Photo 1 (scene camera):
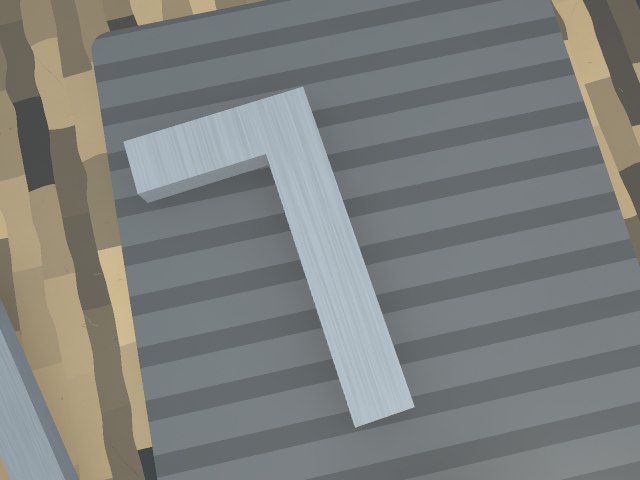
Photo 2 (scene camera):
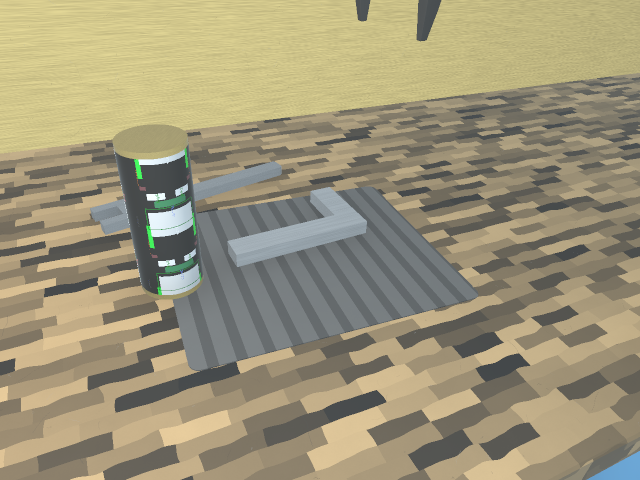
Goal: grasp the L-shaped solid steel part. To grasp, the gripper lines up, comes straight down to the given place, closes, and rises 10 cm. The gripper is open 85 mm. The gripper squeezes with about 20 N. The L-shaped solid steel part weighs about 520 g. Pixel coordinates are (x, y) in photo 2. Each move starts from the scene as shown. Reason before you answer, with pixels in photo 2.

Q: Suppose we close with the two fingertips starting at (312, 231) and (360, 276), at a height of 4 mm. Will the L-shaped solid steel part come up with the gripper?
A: Way in: a finger hits the L-shaped solid steel part at (313, 220).
Answer: No.

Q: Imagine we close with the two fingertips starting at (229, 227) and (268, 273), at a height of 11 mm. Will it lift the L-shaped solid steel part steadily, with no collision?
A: Way in: clear.
The fingers overlap it by 4 mm from their tips.
Width at the pads: 24 mm
Once gripped, the pads press on it head-on.
Weight: about 520 g
Center of mass: (309, 227), 74 mm horizontally from the middle of where it's gripped
That's more twist than the pads can resist.
Answer: No

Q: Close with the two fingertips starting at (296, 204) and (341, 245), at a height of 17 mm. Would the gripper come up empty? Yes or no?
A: Way in: clear.
Between the pads: nothing. They close 3 mm short of it.
Answer: Yes

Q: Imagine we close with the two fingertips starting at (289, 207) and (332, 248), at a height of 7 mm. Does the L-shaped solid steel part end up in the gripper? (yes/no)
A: Way in: clear.
The fingers overlap it by 7 mm from their tips.
Width at the pads: 24 mm
Once gripped, the pads press on it head-on.
Weight: about 520 g
Center of mass: (309, 227), 11 mm horizontally from the middle of where it's gripped
The pads can hold that.
Answer: yes

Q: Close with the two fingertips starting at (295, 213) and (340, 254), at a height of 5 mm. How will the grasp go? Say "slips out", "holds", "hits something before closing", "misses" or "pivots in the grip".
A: Way in: clear.
The fingers overlap it by 9 mm from their tips.
Width at the pads: 24 mm
Once gripped, the pads press on it head-on.
Weight: about 520 g
Center of mass: (309, 227), 11 mm horizontally from the middle of where it's gripped
The pads can hold that.
Answer: holds
